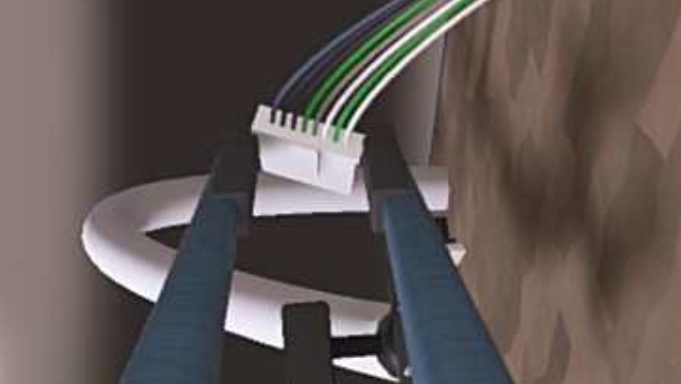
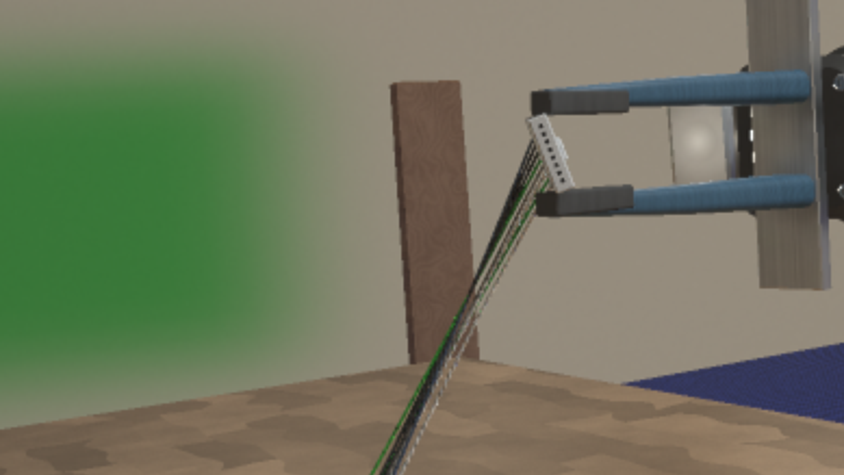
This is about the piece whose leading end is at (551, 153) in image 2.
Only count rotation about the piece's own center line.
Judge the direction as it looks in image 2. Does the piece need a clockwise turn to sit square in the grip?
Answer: yes

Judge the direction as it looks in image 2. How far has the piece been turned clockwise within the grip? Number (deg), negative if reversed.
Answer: -19

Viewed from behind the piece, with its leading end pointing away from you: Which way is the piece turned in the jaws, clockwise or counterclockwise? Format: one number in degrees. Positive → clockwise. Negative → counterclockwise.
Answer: +19
